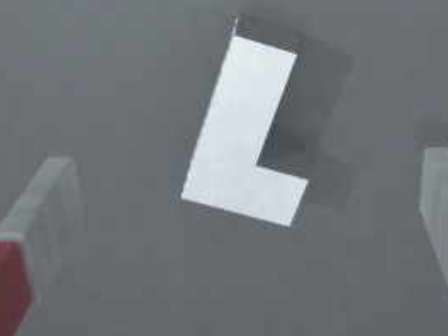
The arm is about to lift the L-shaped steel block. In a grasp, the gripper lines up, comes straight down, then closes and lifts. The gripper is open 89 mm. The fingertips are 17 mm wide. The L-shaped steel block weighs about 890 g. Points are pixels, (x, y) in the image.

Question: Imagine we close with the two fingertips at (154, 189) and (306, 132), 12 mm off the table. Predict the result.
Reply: It's held firmly, and lifts cleanly.
